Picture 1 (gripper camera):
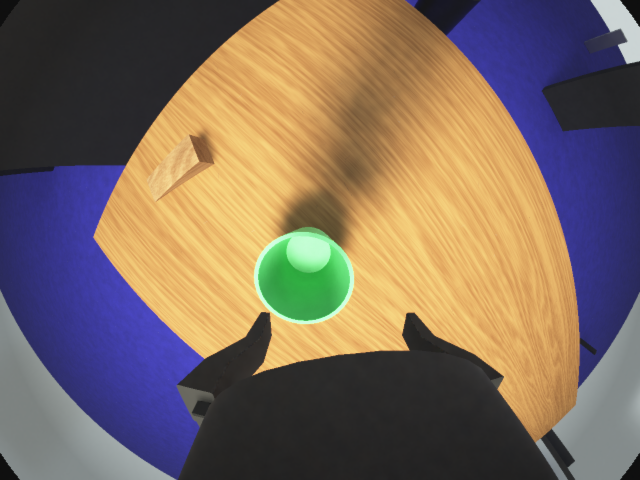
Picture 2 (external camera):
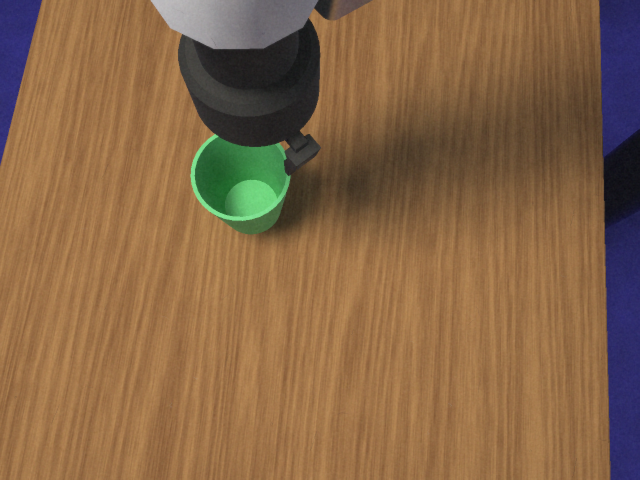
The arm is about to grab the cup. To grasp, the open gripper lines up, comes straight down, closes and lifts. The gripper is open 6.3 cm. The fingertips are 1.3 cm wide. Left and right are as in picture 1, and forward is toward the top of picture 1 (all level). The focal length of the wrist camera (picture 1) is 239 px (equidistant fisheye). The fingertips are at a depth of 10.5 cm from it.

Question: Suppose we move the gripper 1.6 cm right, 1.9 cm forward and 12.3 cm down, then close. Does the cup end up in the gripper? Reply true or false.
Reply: false
